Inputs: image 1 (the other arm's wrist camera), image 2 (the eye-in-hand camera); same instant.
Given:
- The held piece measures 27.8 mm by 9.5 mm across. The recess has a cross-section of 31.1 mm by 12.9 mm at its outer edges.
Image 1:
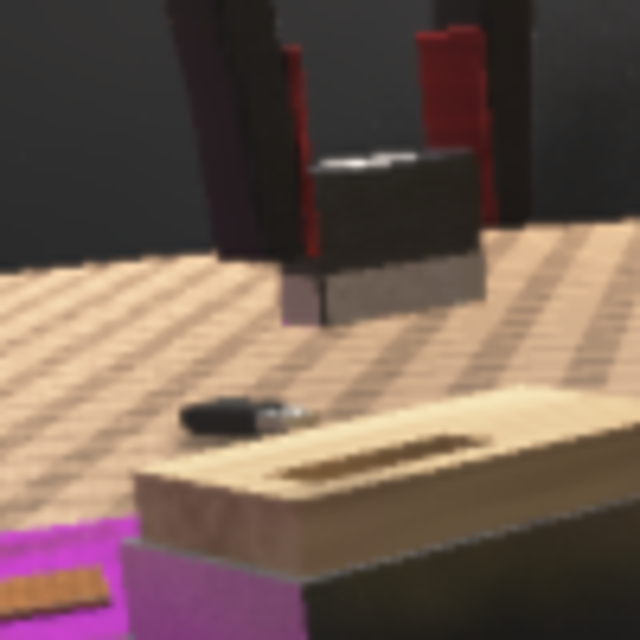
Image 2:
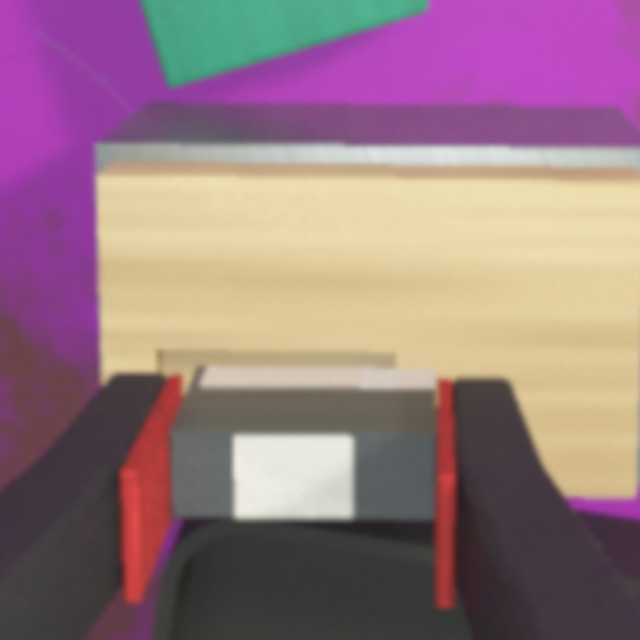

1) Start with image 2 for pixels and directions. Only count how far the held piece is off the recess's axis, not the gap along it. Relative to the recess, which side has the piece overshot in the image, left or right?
Right
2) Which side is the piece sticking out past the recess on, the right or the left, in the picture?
right
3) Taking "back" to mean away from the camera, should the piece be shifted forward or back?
back
